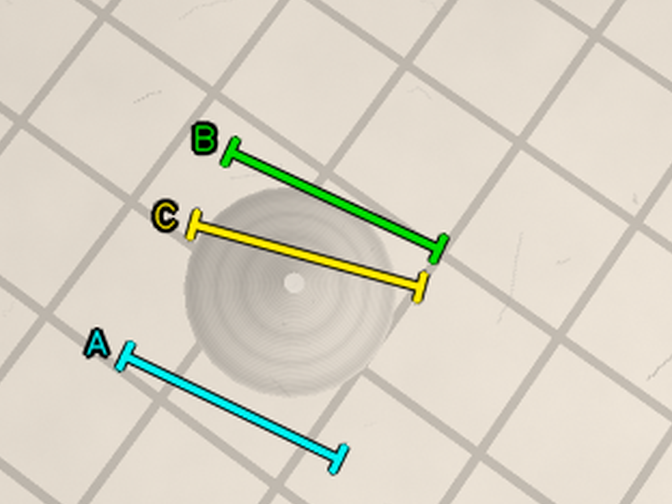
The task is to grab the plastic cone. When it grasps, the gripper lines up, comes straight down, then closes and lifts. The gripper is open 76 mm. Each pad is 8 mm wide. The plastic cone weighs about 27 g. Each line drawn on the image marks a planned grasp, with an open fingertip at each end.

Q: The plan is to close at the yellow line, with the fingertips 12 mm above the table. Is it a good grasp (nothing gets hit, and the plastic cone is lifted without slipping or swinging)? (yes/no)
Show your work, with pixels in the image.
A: Open fingertips: (193, 224) and (420, 287)
Way in: clear.
The fingers overlap it by 7 mm from their tips.
They meet a corner or a slope.
That's too steep for friction to hold.
Answer: no
